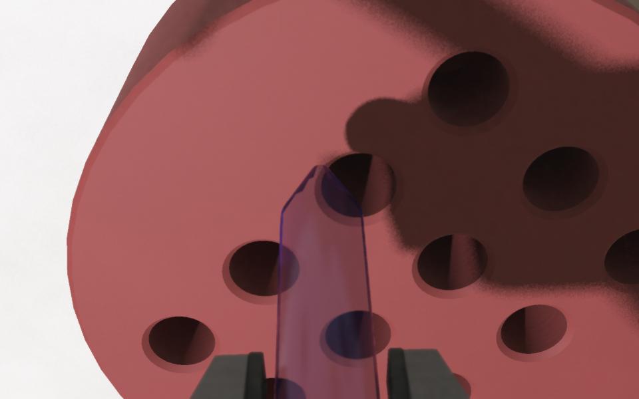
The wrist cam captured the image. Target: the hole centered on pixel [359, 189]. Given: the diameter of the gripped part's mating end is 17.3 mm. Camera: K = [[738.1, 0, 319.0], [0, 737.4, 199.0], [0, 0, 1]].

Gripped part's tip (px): (320, 172)
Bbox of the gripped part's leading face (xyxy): [310, 164, 329, 179]
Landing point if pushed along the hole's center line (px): (318, 128)
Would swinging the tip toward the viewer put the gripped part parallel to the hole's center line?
No
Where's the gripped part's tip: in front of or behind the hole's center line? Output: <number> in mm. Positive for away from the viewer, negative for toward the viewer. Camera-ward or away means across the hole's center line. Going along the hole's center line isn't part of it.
-19.2
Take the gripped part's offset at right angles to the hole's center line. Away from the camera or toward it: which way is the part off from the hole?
toward
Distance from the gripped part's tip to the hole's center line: 21.2 mm
